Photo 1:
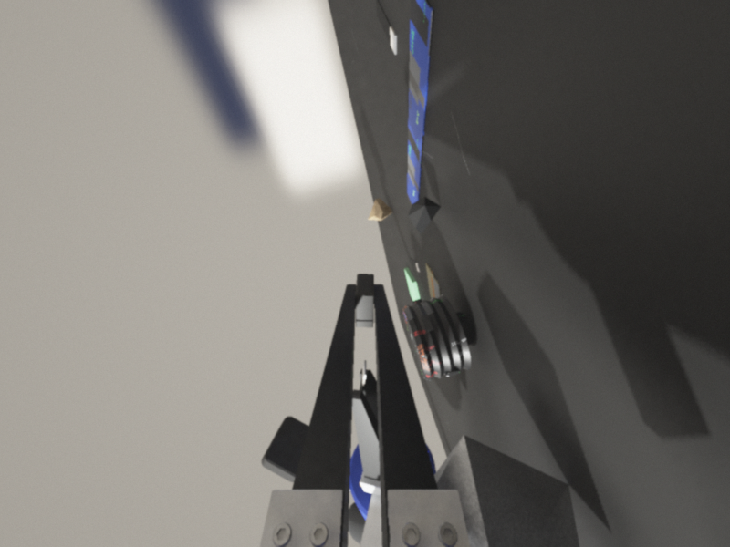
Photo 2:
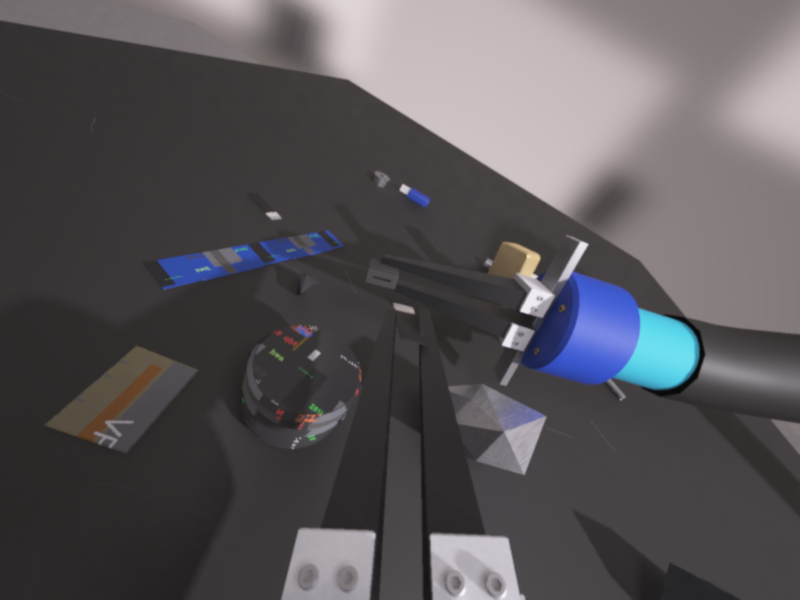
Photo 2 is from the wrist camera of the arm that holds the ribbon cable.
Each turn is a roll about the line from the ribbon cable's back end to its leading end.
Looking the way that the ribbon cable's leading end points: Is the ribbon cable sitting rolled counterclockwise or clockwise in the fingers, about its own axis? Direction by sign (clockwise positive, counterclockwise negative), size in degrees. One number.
16
